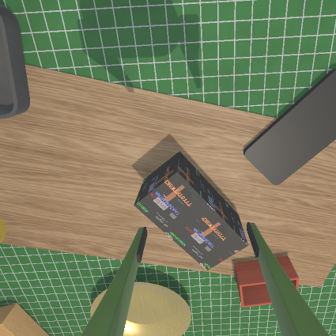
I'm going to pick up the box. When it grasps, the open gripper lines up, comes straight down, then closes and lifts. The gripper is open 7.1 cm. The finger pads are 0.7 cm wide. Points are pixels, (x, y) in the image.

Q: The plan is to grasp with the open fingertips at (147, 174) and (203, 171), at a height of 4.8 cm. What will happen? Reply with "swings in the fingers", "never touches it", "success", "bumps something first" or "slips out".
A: slips out
